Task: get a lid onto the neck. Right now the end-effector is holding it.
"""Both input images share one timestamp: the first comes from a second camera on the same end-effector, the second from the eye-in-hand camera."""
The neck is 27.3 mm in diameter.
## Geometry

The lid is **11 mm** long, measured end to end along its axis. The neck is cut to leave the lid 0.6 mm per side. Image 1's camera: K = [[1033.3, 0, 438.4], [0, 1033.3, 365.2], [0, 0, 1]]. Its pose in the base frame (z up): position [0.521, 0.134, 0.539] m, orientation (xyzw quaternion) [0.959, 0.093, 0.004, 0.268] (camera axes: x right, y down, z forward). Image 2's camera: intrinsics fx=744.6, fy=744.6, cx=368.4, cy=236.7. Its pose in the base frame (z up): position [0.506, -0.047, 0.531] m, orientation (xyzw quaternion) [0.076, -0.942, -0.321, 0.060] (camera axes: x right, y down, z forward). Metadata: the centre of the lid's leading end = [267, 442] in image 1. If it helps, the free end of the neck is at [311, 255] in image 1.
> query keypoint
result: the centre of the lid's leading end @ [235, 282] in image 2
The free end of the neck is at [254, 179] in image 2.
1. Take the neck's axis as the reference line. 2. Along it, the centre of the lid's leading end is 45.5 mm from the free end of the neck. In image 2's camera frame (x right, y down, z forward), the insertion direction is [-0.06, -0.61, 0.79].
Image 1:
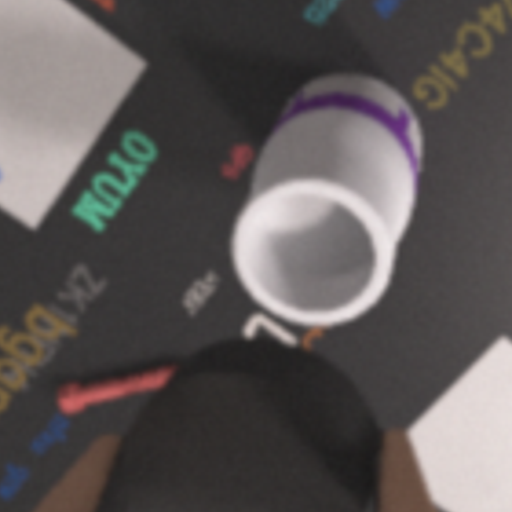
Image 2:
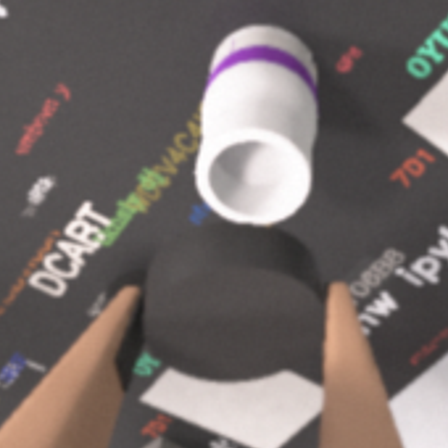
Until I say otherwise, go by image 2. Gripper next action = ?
Tilt the lid's rear end 6 degrees left and 5 degrees toward the camera, pivoting on its leading end. Move the lid 1.6 mm right and 6.9 mm away from the camera. Then push it straight on.
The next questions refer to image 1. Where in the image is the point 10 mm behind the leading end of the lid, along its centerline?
[245, 480]
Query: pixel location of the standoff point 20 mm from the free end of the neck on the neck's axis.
[292, 310]
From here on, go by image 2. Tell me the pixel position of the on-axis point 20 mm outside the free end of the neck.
[248, 230]
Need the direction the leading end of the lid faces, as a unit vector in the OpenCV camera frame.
[-0.16, -0.69, 0.71]
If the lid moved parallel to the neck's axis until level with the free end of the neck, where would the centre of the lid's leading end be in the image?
[249, 155]
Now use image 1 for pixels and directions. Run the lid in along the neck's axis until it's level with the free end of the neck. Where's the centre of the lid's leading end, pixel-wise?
[315, 292]
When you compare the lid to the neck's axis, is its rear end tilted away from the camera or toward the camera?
Toward
